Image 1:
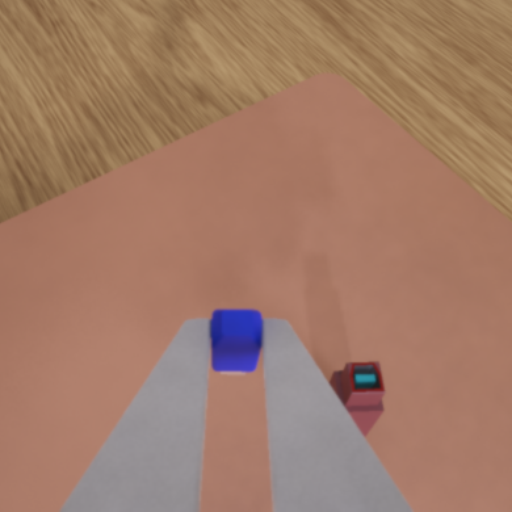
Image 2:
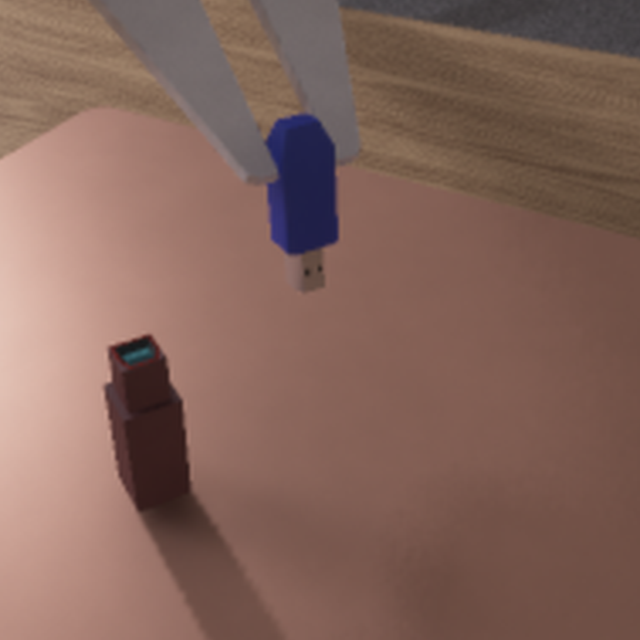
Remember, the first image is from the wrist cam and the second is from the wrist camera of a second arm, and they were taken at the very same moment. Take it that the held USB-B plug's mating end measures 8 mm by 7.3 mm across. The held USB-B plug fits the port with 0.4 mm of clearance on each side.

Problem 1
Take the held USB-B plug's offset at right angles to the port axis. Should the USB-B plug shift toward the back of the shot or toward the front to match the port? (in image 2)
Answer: Toward the front
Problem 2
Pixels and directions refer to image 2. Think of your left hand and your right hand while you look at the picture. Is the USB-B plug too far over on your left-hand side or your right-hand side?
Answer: It's too far over on the right-hand side.
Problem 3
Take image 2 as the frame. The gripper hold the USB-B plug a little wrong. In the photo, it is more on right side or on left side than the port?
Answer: Right side
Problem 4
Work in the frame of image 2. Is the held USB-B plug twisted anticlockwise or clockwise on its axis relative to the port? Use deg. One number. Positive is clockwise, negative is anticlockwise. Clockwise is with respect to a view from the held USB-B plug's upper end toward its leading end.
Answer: 2
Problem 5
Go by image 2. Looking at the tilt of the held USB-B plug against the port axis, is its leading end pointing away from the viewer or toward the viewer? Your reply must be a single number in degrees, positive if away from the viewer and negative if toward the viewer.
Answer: -6
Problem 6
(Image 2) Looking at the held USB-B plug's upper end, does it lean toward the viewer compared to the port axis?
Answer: No
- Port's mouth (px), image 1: (365, 377)
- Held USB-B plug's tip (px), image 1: (233, 363)
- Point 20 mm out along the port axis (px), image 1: (378, 353)
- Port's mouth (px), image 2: (136, 351)
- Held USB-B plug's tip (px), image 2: (307, 284)
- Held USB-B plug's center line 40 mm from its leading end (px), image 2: (297, 129)
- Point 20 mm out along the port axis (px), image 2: (127, 283)
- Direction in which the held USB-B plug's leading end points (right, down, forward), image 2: [0.10, 0.85, 0.51]
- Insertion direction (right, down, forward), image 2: [0.04, 0.80, 0.60]
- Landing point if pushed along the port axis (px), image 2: (307, 306)
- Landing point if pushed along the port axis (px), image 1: (232, 370)
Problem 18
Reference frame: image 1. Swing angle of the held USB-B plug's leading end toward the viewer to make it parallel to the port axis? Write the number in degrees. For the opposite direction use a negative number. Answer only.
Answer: 6
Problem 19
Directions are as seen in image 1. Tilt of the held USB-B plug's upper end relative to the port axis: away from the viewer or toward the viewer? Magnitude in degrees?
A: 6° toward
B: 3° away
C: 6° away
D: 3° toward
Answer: A
